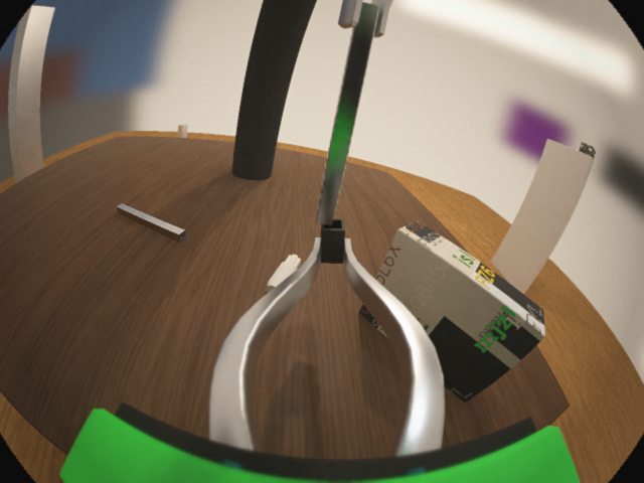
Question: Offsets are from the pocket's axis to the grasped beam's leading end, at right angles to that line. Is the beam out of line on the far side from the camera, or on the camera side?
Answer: On the far side from the camera, 2.5 mm.
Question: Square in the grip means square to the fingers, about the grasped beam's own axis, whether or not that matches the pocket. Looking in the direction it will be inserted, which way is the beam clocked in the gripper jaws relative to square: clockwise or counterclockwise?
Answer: Clockwise
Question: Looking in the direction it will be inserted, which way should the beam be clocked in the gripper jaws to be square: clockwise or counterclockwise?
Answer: Counterclockwise
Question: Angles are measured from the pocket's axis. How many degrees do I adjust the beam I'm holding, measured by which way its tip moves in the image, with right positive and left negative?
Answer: 10°
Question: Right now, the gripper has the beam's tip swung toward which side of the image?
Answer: Left
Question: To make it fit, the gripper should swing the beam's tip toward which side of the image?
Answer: Right
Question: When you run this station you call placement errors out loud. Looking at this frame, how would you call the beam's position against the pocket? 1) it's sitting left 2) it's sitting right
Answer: 1
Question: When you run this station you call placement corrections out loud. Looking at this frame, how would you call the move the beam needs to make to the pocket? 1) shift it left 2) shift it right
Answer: 2
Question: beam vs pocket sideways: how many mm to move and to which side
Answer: 5.3 mm, right
